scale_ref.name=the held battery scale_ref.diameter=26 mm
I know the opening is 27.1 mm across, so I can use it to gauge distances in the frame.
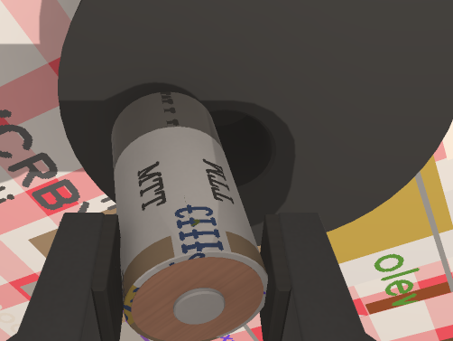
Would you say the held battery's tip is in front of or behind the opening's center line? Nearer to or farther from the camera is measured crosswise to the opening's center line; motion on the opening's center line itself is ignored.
In front
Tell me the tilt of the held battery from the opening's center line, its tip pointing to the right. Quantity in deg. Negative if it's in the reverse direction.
-10
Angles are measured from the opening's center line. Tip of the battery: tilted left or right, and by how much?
Left by 10°
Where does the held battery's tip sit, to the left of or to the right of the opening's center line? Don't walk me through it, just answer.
Left
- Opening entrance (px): (222, 154)
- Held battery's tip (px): (163, 135)
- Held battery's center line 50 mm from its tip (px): (198, 303)
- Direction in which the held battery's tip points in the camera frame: [-0.17, -0.59, 0.79]
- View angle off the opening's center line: 38°
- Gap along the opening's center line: 5.1 mm
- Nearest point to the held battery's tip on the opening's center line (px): (223, 166)
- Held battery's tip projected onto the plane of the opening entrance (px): (164, 124)
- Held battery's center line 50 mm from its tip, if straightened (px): (150, 306)
